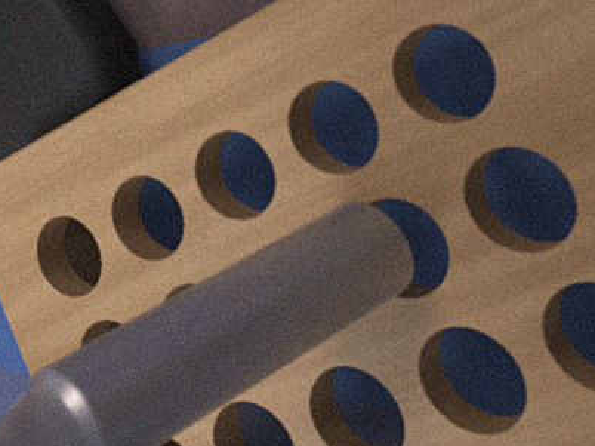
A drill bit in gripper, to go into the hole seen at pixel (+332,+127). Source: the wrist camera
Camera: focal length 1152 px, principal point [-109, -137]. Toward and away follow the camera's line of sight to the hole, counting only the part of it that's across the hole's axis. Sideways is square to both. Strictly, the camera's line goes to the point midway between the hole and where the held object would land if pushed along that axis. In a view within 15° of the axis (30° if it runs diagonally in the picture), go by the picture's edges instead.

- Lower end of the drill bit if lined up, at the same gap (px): [326, 129]
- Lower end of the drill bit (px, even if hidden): [376, 244]
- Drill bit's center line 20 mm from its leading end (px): [245, 321]
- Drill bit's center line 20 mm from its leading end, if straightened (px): [291, 284]
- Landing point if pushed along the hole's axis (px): [382, 241]
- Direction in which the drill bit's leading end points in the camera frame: [0.84, -0.20, 0.51]
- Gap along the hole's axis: 0.0015 m
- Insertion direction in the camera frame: [0.69, 0.05, 0.72]
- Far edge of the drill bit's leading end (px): [349, 250]
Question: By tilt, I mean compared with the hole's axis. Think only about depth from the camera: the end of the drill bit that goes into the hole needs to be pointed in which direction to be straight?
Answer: Away from the camera
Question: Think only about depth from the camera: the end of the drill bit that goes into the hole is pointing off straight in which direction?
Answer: Toward the camera
